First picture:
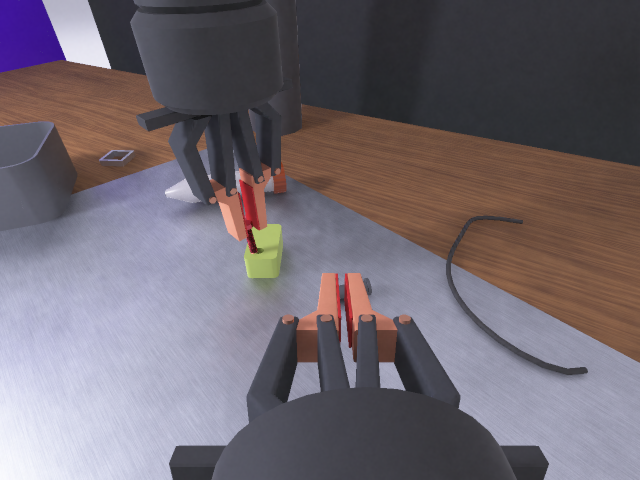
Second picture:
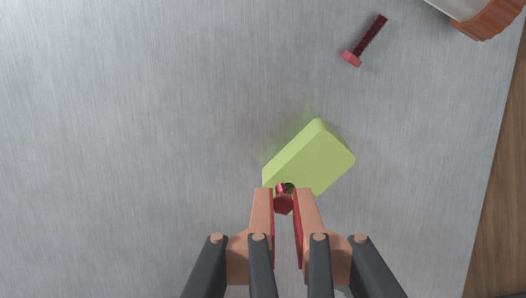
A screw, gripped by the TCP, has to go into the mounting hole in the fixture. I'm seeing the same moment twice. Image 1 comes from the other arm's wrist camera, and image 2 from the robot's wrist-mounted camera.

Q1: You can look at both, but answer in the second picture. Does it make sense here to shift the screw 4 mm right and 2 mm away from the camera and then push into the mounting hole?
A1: No. Swing the screw's rear end 10 degrees away from the camera, pivoting on its leading end. Then make that move, and guide it straight in.
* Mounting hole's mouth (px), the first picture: (259, 250)
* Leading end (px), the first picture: (254, 251)
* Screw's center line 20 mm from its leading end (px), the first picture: (247, 230)
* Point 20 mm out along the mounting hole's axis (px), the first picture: (255, 230)
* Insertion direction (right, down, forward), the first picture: [0.01, 0.79, 0.61]
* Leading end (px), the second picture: (280, 187)
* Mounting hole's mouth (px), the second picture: (288, 188)
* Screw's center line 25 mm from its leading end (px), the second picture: (283, 204)
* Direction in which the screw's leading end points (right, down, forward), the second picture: [0.00, -0.22, 0.98]
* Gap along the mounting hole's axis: 1 mm
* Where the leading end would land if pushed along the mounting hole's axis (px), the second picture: (280, 187)
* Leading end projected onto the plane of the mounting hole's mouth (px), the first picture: (254, 252)
